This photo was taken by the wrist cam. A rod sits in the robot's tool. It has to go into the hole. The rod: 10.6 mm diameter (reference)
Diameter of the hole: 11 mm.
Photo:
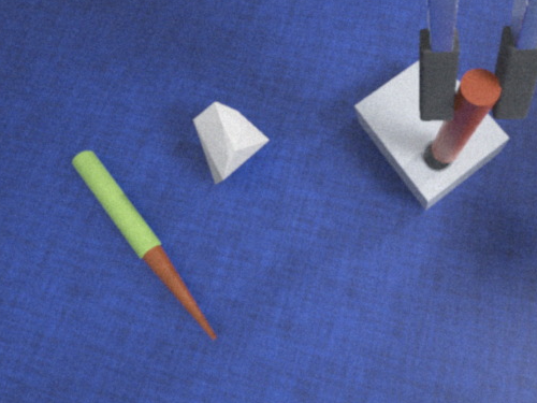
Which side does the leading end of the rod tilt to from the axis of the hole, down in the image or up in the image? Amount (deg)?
0 deg
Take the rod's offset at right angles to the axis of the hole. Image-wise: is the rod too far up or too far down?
Too far up
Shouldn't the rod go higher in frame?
No
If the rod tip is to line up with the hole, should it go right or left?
left
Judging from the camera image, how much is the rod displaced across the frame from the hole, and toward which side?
3 mm toward the right
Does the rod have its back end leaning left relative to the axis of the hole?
no
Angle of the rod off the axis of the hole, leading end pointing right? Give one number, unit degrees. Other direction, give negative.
-4
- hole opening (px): (437, 155)
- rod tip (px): (445, 149)
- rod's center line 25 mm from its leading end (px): (456, 129)
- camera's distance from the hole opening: 18.9 cm
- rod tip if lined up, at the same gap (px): (438, 152)
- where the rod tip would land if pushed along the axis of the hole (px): (444, 152)
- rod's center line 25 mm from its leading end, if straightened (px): (451, 129)
